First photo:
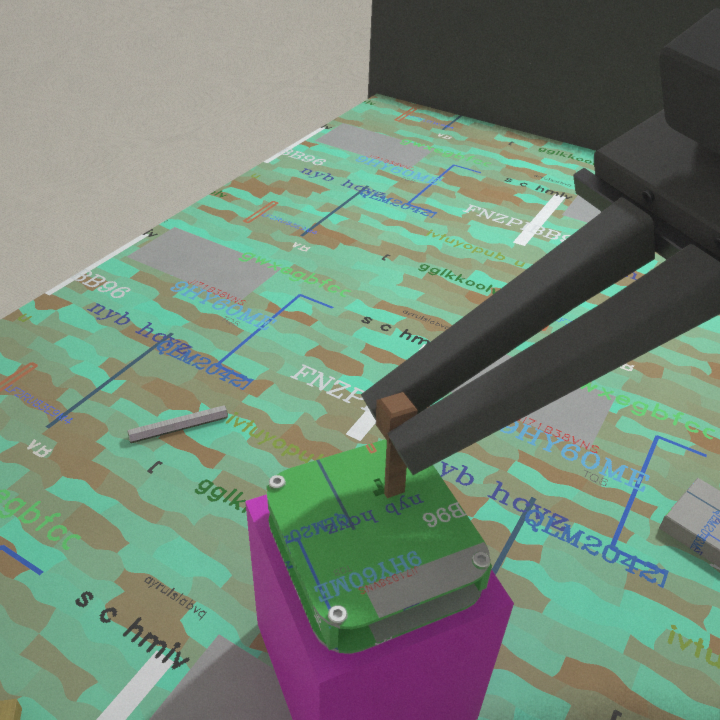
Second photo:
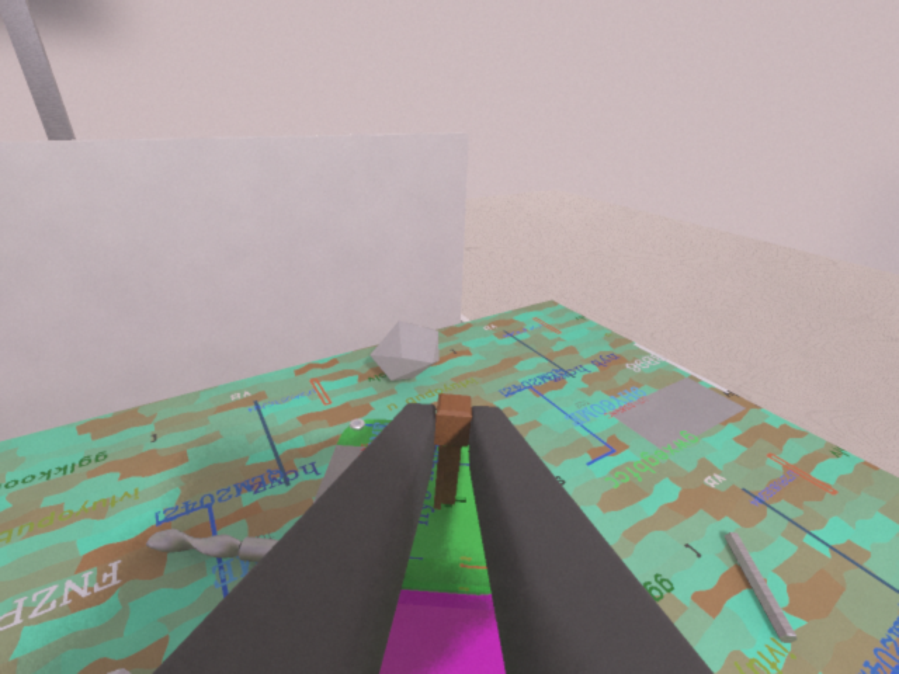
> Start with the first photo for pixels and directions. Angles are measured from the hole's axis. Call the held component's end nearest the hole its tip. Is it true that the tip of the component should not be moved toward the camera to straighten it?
Yes

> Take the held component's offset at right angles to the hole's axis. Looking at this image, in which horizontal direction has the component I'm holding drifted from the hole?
To the right.

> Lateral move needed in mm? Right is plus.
-4 mm

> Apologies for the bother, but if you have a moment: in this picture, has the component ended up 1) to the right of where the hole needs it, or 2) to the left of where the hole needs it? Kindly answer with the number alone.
1

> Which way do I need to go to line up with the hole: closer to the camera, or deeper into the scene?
Deeper into the scene.

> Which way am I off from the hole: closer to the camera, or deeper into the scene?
Closer to the camera.
